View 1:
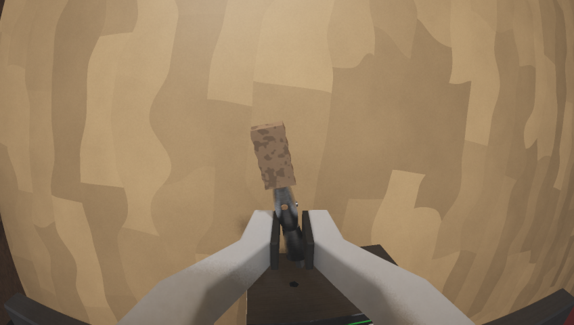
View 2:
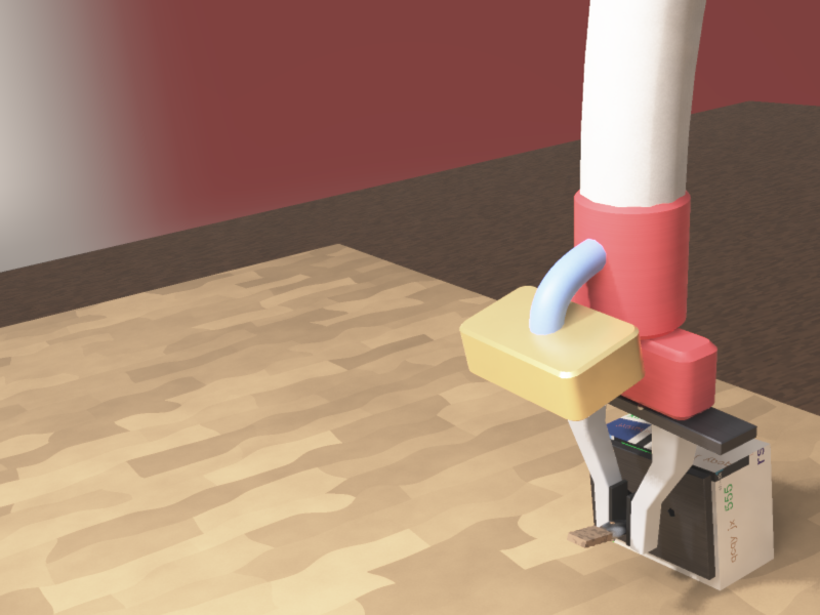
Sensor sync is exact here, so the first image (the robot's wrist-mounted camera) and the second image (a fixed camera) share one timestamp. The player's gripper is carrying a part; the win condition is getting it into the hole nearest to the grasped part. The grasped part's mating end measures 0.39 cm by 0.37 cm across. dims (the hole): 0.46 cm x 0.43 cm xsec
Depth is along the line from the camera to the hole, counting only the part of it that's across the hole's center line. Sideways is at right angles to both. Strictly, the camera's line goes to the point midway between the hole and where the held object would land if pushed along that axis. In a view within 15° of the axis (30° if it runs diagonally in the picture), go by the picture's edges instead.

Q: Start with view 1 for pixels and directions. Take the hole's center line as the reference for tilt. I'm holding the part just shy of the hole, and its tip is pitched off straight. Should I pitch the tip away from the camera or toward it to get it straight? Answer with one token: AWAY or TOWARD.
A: TOWARD
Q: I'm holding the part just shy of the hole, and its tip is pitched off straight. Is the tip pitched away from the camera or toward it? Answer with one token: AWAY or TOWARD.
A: AWAY
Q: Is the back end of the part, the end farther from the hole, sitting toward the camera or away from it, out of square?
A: Toward the camera
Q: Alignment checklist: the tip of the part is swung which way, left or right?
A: right
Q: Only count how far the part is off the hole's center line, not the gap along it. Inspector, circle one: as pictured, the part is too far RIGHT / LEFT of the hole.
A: Right
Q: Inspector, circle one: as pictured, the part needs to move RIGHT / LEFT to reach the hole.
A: Left
